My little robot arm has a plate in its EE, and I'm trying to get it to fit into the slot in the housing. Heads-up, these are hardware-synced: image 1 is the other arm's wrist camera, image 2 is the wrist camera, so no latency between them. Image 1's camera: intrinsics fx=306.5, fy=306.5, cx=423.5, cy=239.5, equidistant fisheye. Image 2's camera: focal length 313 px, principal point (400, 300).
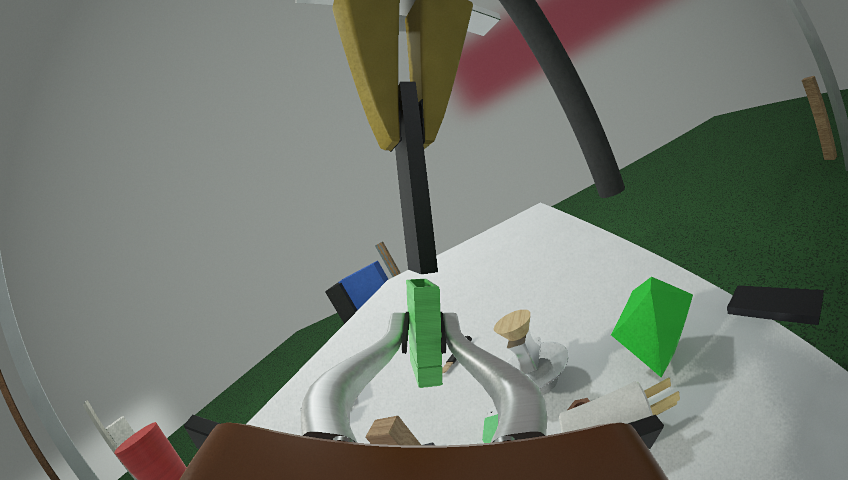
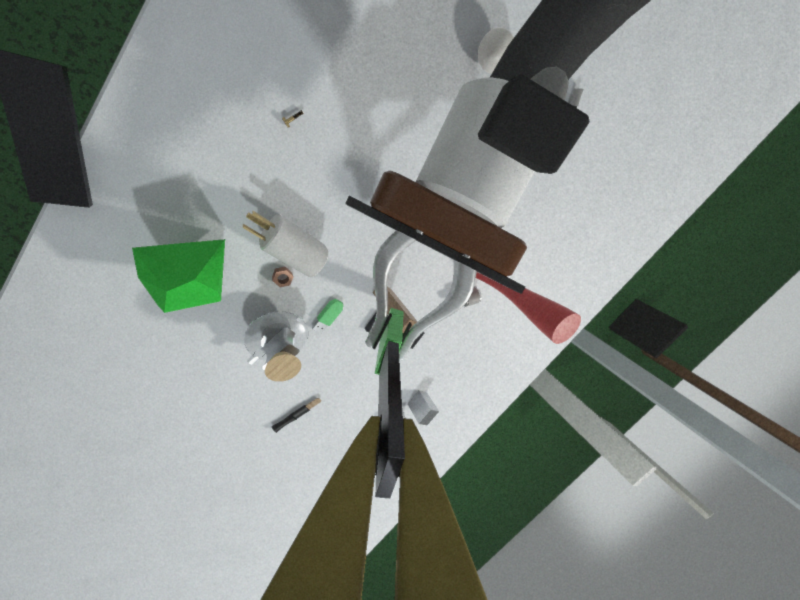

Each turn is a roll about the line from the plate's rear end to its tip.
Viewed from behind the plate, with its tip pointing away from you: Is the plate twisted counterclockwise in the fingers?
no
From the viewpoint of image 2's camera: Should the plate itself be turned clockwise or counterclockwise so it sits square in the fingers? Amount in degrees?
counterclockwise, 9°
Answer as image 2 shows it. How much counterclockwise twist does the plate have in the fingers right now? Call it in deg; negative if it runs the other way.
-9
